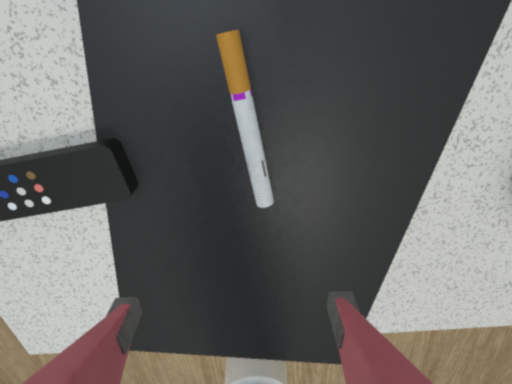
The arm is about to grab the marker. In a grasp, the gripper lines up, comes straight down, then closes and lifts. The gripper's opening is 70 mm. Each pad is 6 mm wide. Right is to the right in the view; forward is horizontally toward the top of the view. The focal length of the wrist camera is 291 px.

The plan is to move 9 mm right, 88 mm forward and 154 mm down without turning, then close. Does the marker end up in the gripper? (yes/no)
yes

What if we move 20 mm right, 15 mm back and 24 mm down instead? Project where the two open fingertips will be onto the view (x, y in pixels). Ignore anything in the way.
(207, 284) and (354, 280)

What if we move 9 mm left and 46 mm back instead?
(139, 374) and (294, 370)
